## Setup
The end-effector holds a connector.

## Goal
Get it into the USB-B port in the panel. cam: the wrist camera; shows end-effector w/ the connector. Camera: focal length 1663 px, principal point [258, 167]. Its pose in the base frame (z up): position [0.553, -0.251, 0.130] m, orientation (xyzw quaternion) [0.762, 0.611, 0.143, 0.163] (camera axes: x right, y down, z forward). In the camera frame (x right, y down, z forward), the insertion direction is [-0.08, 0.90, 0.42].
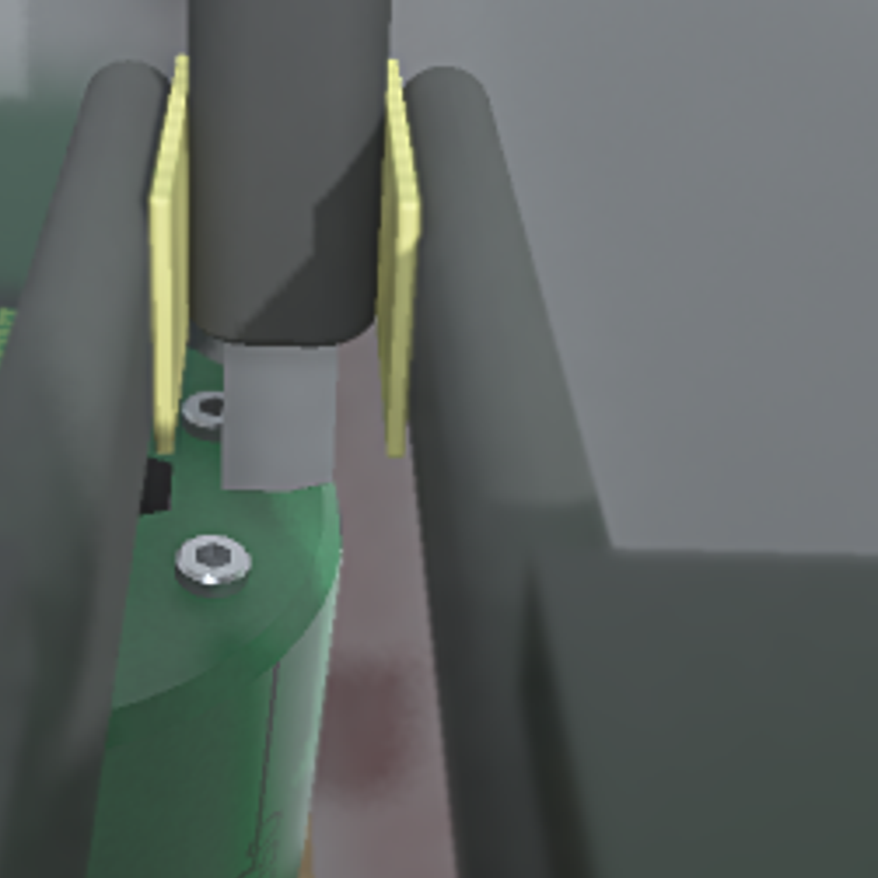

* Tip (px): [278, 459]
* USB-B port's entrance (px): [120, 483]
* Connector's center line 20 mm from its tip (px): [284, 194]
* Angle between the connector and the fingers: 90°
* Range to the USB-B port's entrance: 12.8 cm
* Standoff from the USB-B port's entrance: 9.2 mm
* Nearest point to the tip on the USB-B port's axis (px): [126, 379]
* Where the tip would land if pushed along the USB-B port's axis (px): [266, 567]
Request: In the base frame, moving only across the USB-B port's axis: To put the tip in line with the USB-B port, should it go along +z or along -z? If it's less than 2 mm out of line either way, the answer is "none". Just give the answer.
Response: -z
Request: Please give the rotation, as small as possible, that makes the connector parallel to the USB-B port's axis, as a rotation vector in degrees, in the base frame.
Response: [0, 1, -4]
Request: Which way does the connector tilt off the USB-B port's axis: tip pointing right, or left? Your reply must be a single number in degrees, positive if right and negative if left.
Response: +4
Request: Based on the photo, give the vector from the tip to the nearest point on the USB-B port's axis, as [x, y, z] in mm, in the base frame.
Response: [-3.2, -10.3, -9.0]
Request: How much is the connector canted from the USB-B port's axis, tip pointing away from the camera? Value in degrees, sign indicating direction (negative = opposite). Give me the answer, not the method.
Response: 0
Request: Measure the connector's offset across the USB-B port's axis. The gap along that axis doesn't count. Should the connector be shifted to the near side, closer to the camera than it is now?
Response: No
